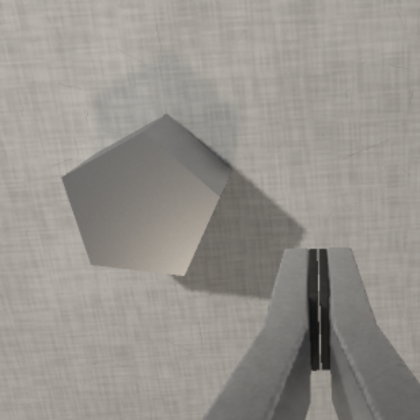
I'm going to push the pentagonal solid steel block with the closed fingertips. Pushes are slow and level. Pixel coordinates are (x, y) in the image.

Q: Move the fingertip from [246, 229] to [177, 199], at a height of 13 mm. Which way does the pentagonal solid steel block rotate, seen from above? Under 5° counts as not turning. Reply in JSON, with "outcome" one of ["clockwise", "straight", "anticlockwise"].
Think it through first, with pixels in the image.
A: In the image, it goes mostly left.
The center of mass is at [152, 196]. Projected to the push's height, it's at [157, 190].
The push's line passes through the center of mass.
Pushing left, through the center of mass, slides it with almost no turn.
Answer: {"outcome": "straight"}
